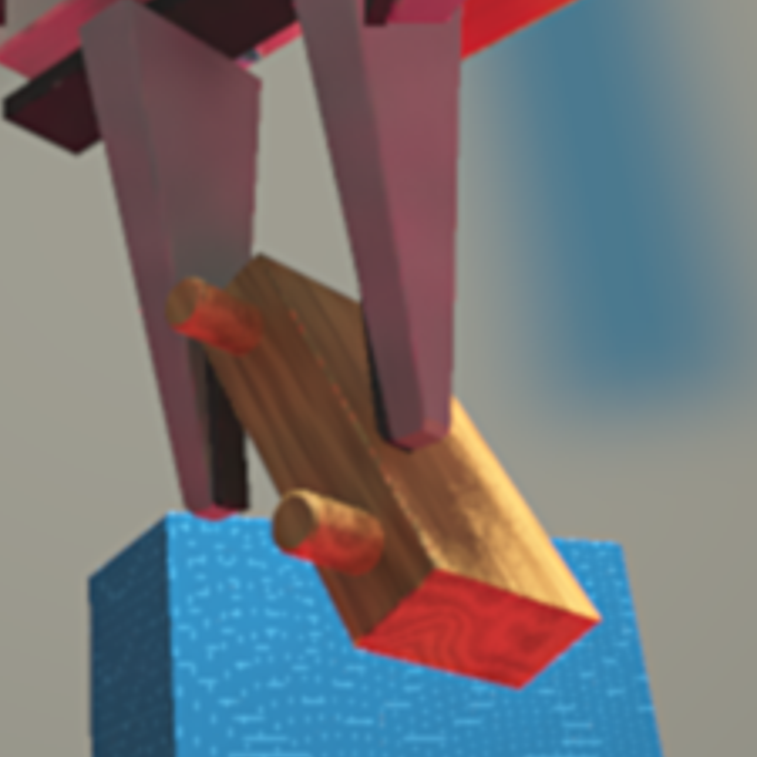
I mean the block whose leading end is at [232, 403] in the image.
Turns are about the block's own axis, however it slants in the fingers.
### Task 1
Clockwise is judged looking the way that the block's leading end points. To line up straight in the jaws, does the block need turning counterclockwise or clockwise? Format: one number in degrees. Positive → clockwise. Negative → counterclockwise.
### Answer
-24
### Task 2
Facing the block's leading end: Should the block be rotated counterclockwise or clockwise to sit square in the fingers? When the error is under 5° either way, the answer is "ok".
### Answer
Clockwise
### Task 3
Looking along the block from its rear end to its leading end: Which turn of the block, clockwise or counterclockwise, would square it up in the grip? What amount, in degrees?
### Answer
24° counterclockwise
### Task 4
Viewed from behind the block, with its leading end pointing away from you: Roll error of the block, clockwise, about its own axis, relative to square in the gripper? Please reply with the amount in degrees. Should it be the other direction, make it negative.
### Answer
24
